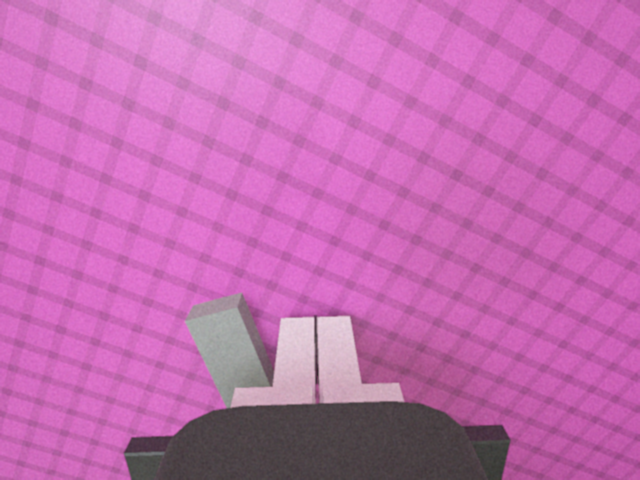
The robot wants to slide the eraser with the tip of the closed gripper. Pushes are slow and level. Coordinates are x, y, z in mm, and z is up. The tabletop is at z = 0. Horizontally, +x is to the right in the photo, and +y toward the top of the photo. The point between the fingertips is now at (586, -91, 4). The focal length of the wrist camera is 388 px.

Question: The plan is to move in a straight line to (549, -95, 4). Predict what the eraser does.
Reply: It slides, and turns counterclockwise by about 45° (seen from above).

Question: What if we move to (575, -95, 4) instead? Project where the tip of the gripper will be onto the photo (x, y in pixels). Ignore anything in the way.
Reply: (288, 335)

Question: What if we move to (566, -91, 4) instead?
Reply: (269, 329)

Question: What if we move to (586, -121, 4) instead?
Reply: (316, 383)
